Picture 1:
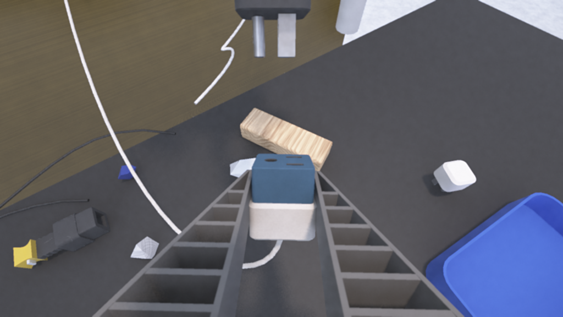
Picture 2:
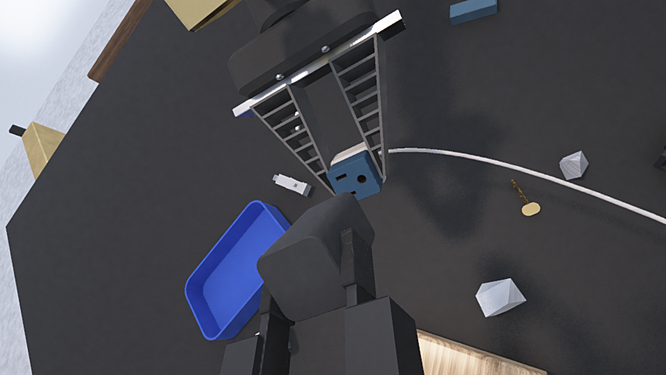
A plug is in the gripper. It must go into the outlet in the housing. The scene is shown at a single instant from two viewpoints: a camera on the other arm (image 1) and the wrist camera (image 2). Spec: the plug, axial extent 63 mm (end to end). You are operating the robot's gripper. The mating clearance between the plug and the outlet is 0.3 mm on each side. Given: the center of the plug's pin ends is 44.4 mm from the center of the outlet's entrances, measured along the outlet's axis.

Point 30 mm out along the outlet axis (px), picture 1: (284, 93)
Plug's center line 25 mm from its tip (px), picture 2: (333, 234)
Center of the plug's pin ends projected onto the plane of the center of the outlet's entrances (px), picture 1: (273, 160)
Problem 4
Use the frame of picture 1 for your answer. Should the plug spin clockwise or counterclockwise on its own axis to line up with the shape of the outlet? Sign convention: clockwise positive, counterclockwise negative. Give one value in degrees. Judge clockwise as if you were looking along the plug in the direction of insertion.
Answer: 3
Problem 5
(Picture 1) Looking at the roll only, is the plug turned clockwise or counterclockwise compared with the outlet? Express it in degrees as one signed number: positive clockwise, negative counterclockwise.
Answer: -3
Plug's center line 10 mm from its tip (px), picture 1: (273, 30)
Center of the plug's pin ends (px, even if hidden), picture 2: (346, 213)
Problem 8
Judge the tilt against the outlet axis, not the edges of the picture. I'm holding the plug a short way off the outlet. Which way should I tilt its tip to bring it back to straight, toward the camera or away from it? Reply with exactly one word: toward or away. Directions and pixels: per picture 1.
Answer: toward
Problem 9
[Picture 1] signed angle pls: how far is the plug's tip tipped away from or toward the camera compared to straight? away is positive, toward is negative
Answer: +8°
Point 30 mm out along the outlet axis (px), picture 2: (344, 205)
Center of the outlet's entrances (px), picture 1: (283, 160)
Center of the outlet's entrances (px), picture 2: (353, 182)
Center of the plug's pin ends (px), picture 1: (273, 57)
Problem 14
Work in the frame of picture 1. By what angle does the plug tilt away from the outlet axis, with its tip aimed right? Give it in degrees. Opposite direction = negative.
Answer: 1
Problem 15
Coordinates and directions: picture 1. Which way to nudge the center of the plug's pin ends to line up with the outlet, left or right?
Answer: Right
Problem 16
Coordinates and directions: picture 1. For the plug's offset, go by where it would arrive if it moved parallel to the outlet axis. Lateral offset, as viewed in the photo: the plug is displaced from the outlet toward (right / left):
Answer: Left
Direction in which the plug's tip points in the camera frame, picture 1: [0.01, 0.92, 0.40]
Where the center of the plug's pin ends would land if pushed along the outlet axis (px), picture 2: (359, 179)
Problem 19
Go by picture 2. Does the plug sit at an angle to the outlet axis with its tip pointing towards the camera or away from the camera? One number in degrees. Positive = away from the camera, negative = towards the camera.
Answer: 6
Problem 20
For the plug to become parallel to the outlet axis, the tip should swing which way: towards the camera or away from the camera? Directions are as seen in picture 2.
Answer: Towards
